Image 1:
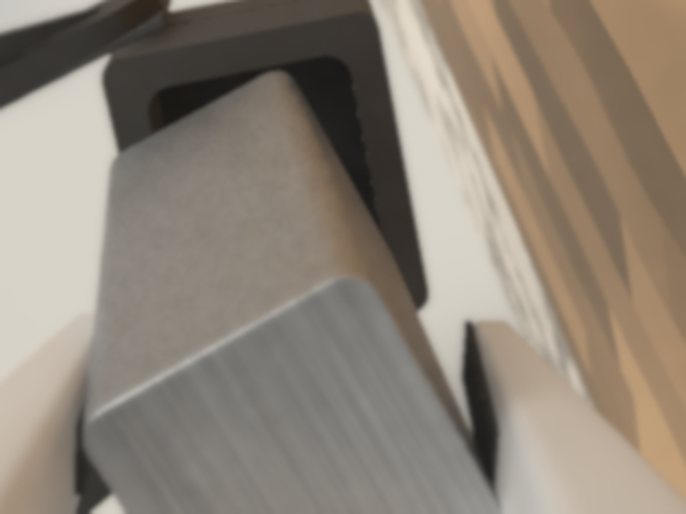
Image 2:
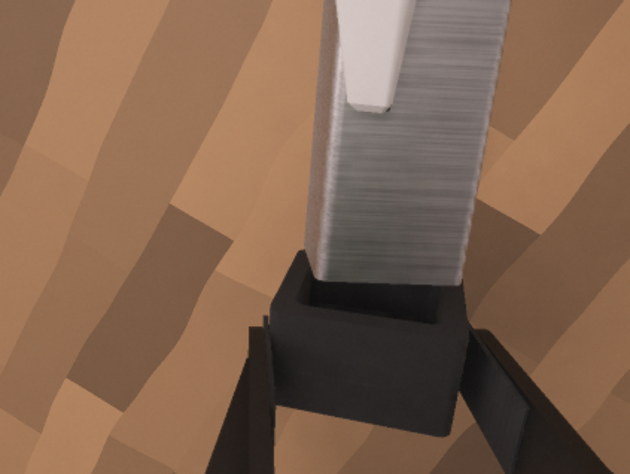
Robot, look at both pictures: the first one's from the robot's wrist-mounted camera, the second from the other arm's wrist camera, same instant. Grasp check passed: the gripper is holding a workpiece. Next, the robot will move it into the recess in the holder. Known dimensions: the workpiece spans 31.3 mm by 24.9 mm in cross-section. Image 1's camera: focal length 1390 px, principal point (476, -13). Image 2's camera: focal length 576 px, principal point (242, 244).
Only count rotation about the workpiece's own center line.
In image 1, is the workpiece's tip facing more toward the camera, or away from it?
away

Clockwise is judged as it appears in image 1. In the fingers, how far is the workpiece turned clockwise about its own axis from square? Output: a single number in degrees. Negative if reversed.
-30

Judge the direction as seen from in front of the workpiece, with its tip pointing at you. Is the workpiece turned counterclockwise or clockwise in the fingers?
clockwise

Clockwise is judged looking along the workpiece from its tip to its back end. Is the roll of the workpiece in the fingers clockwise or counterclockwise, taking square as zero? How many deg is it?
clockwise, 30°
